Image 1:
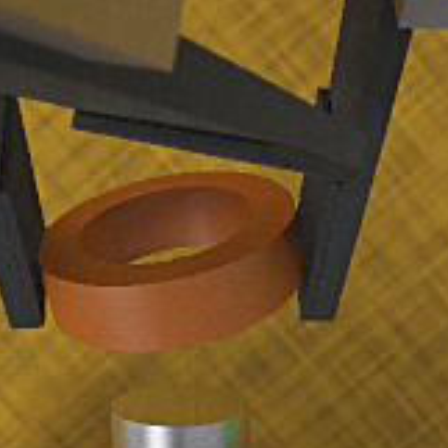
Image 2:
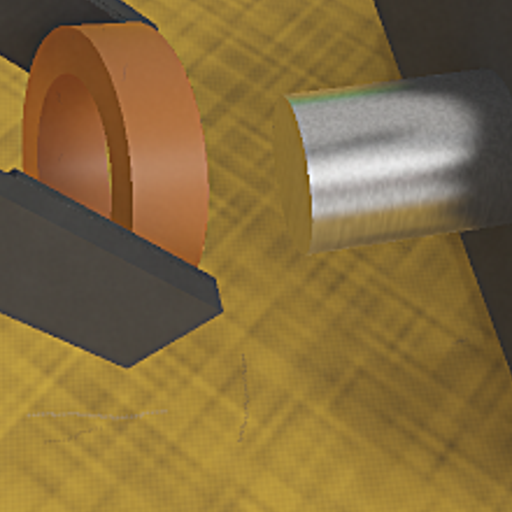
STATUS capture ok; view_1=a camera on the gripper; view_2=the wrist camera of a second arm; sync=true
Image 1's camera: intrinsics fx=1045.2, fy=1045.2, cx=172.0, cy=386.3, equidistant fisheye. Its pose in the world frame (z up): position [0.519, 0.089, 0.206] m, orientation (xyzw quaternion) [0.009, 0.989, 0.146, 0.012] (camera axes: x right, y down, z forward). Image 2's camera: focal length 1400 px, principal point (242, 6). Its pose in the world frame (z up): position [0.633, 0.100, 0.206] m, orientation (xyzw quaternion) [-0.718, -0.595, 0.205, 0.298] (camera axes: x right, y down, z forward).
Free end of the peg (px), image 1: (180, 404)
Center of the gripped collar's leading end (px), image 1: (177, 284)
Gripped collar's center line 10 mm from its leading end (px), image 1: (164, 225)
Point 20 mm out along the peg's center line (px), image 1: (178, 283)
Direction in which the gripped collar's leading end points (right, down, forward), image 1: [0.19, 0.83, 0.53]
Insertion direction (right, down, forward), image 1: [0.02, 0.96, 0.29]
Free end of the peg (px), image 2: (291, 174)
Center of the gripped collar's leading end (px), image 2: (144, 164)
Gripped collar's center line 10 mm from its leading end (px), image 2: (75, 171)
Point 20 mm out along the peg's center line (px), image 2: (152, 194)
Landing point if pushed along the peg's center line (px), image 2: (296, 143)
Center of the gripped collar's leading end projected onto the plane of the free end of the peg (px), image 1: (180, 418)
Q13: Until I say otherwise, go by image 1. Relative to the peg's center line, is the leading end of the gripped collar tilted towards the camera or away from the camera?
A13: Away
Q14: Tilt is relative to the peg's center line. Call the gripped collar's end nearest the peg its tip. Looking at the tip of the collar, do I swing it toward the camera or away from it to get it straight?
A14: Toward
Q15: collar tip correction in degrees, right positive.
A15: -9.6
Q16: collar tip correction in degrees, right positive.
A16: -9.6
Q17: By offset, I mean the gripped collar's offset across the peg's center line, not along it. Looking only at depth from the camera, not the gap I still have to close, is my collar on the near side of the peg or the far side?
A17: It's on the near side.
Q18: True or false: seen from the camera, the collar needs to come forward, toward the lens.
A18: False
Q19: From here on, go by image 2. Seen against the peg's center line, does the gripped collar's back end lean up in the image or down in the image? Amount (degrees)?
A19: Up, 1.4 degrees
